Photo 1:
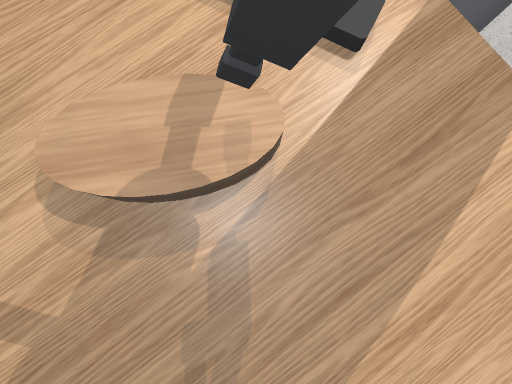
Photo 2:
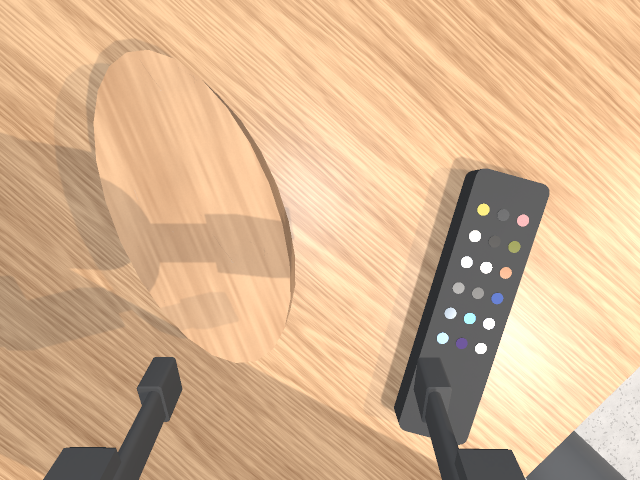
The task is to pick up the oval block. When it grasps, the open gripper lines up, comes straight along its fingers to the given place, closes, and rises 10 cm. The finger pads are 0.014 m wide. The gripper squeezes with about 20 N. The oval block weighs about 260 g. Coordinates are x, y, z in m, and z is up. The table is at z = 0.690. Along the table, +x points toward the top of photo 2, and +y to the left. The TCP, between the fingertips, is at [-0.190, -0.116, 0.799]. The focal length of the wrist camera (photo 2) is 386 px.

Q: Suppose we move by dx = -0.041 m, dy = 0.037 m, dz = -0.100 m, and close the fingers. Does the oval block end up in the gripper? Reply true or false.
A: false

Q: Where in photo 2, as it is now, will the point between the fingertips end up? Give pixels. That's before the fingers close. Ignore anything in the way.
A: [250, 363]

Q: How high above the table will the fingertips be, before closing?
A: 0.009 m
